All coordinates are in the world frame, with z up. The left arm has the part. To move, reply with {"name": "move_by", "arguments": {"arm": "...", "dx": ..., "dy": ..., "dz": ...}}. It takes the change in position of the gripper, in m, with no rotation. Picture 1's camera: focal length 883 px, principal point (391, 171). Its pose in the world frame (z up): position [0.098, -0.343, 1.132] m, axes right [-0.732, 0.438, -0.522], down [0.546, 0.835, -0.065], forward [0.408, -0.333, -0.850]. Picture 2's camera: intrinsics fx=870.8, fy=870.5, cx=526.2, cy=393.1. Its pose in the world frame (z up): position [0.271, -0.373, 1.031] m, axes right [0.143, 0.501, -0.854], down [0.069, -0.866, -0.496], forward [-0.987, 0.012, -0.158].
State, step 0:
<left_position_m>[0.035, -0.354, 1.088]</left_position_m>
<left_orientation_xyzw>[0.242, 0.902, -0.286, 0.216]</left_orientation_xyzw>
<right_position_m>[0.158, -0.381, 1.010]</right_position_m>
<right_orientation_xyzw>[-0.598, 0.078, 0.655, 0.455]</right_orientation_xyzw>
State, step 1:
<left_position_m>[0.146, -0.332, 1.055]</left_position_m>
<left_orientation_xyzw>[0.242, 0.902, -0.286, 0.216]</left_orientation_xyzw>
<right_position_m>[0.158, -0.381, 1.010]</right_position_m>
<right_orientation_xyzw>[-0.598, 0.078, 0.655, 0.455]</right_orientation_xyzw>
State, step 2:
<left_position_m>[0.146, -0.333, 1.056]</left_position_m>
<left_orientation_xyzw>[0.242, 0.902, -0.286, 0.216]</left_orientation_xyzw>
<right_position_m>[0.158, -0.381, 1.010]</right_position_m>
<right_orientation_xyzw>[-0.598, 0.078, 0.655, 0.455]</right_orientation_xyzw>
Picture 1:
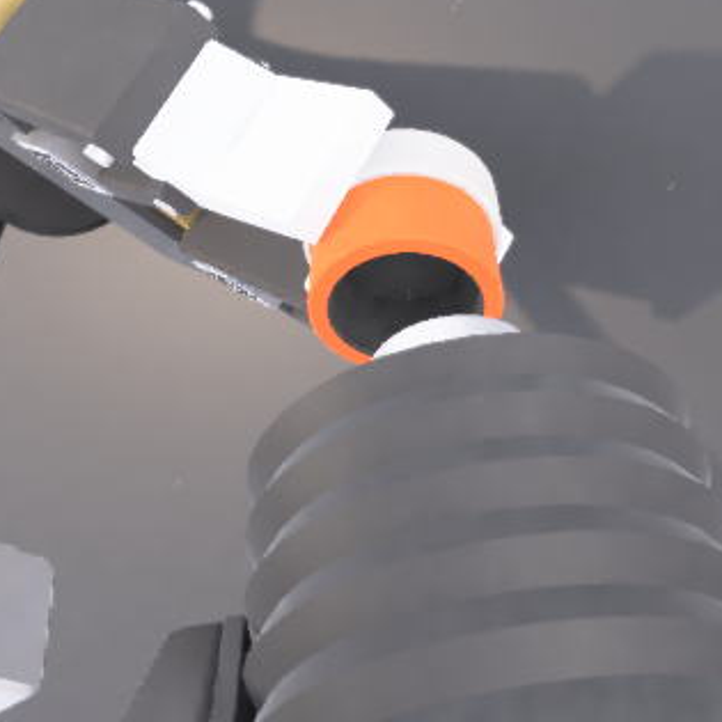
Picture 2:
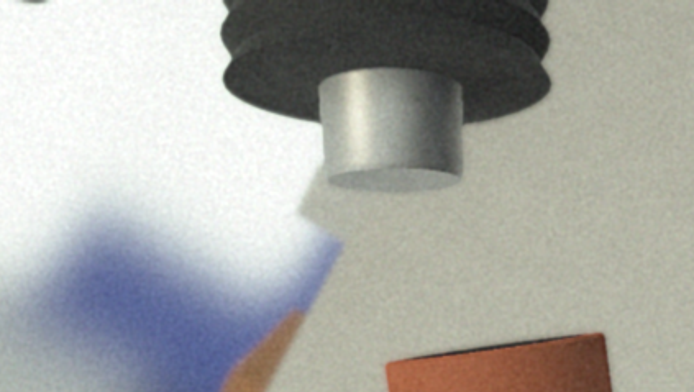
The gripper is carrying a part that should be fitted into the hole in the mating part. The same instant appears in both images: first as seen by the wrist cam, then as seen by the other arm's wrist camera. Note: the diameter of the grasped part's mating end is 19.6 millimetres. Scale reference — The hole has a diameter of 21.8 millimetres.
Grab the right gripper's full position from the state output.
[0.158, -0.381, 1.010]
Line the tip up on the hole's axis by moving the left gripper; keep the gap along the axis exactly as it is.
{"name": "move_by", "arguments": {"arm": "left", "dx": 0.014, "dy": 0.006, "dz": -0.007}}
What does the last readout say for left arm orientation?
[0.242, 0.902, -0.286, 0.216]
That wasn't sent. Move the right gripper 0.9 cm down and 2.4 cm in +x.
{"name": "move_by", "arguments": {"arm": "right", "dx": 0.024, "dy": 0.000, "dz": -0.009}}
